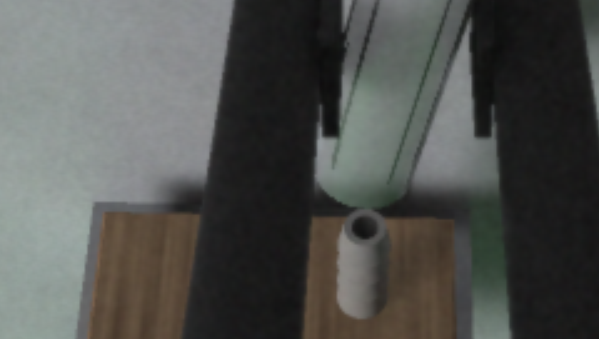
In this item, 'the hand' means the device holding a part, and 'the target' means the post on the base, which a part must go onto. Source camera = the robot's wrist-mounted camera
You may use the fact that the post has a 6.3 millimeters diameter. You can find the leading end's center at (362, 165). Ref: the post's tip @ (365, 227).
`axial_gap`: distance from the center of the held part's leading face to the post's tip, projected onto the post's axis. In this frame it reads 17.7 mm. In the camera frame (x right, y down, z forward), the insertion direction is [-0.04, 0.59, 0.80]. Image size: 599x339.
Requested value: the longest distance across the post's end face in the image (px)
42 px

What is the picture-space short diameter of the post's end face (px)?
37 px

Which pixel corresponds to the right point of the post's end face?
(386, 228)

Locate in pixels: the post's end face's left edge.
(343, 226)

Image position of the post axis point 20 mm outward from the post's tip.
(368, 131)

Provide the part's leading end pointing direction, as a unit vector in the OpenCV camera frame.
[-0.18, 0.59, 0.79]

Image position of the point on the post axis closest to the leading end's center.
(368, 143)

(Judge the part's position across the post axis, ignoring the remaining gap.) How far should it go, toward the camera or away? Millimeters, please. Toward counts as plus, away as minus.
-3 mm

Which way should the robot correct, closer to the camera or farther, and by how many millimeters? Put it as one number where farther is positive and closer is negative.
+3 mm
